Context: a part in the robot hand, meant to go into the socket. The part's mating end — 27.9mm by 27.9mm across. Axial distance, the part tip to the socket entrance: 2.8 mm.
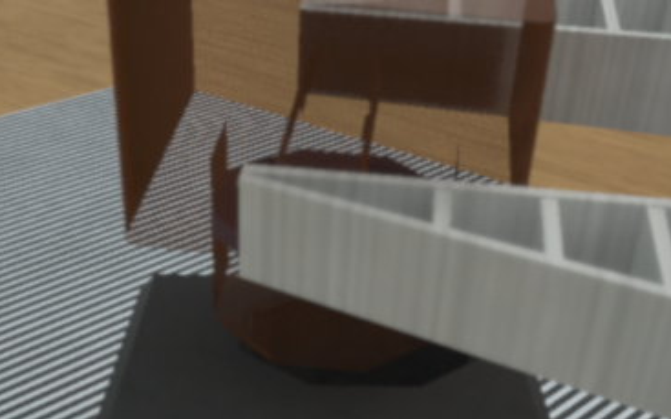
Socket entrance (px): x=363, y=329
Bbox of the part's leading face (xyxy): [222, 256, 433, 370]
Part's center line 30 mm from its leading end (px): x=342, y=74
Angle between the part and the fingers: 90°
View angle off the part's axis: 59°
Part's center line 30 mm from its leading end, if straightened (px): x=332, y=62
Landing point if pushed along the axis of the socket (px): x=329, y=330

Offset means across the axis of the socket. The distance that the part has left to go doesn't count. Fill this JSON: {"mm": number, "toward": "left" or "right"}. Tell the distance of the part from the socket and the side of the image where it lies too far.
{"mm": 4.4, "toward": "left"}

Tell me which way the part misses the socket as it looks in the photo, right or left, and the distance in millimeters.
Left, 4.4 millimeters

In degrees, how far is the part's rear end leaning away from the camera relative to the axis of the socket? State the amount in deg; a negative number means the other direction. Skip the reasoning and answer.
-7

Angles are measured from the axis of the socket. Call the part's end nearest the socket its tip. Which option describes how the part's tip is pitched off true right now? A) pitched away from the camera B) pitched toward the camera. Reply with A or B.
A
